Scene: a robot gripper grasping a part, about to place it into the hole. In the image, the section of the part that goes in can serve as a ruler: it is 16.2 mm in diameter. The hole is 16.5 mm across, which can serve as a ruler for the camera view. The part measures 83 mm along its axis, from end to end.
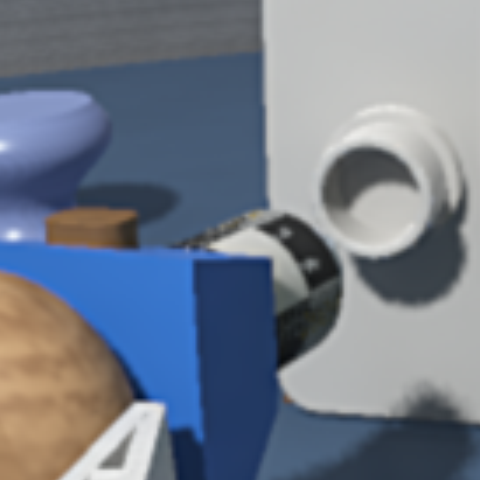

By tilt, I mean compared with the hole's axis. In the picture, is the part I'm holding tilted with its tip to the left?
No
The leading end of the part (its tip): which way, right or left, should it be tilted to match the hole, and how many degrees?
Left, 9°
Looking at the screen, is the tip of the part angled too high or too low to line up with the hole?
Too low
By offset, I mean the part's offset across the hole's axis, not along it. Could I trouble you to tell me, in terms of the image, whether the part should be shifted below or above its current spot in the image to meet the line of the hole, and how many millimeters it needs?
Above, 1.7 mm
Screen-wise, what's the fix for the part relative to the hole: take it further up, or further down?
Take it further up on the screen.
